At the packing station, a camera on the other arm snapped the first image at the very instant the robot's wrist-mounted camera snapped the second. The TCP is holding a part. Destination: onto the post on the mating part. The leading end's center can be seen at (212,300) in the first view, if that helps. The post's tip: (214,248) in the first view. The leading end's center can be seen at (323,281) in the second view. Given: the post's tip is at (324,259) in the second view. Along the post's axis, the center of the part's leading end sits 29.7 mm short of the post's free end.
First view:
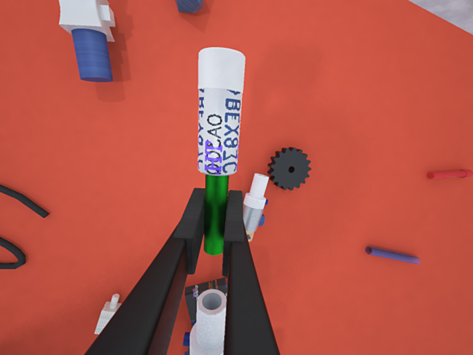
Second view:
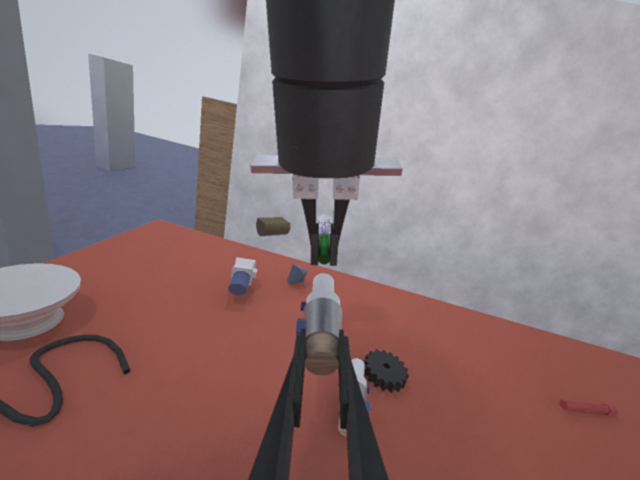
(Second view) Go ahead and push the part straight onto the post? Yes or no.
Yes. It's lined up and straight, so guide it straight on.

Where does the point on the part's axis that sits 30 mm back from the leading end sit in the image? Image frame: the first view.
(210,345)

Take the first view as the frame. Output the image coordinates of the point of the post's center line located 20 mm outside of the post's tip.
(212,284)

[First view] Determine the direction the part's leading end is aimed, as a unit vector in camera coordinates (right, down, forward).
[0.07, -0.96, -0.29]

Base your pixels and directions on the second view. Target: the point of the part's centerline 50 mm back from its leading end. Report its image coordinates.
(322,335)

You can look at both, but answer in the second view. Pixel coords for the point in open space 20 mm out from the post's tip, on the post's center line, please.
(323,274)

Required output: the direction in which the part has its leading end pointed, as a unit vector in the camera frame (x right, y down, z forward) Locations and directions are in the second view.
[0.02, -0.46, 0.89]

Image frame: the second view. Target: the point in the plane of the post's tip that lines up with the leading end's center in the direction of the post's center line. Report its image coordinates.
(324,259)

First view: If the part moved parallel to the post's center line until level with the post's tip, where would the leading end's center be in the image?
(214,248)
